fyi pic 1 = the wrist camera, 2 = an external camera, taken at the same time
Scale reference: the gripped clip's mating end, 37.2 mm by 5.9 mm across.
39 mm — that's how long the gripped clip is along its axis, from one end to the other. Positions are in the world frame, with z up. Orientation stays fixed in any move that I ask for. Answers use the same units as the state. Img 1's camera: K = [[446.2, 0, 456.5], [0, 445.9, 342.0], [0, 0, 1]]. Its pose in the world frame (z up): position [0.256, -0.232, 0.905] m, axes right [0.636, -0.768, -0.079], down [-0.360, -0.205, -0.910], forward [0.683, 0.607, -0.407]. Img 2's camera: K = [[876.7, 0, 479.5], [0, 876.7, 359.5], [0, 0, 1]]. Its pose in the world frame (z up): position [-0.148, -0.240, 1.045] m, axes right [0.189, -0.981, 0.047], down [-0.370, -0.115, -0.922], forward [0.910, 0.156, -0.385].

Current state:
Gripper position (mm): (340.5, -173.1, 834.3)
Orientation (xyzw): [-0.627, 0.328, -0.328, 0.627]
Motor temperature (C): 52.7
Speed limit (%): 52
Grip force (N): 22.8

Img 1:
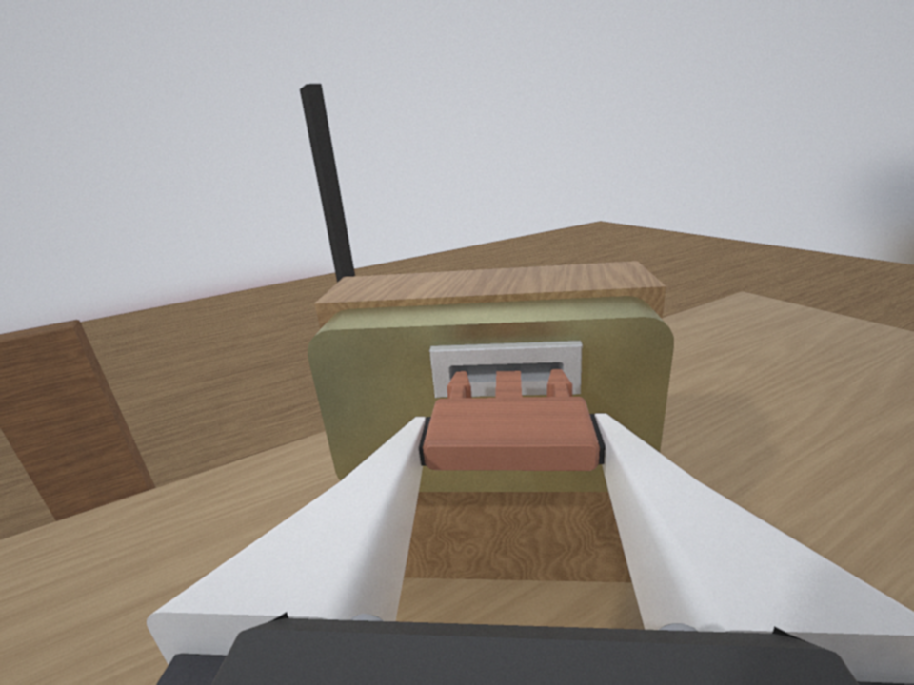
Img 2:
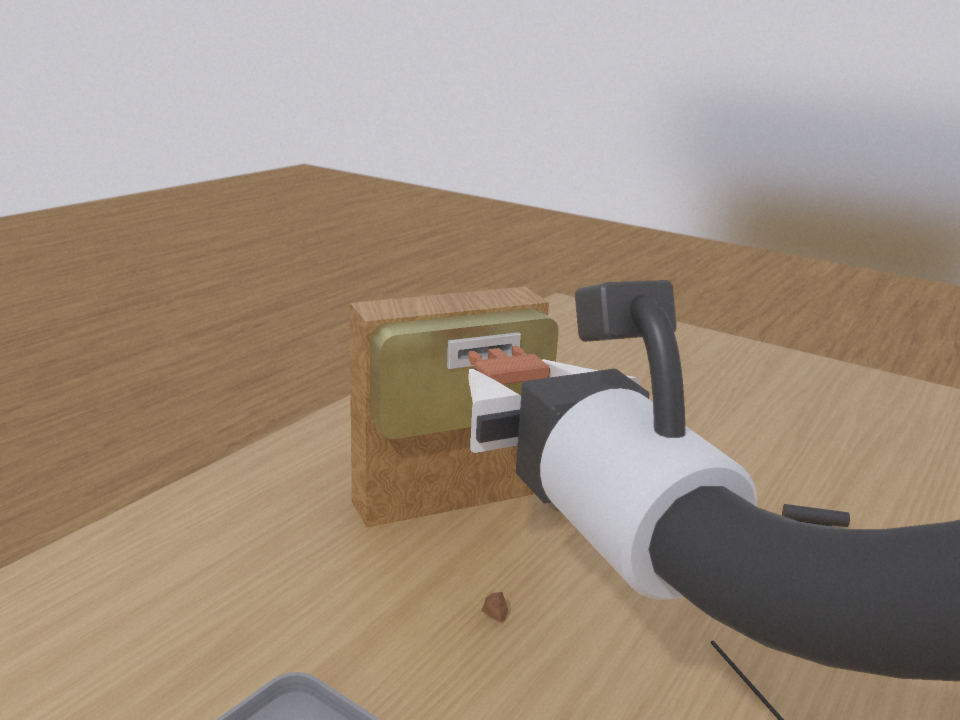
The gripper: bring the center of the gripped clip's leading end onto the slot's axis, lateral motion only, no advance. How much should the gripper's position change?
(-0.5, 0.8, -2.7)
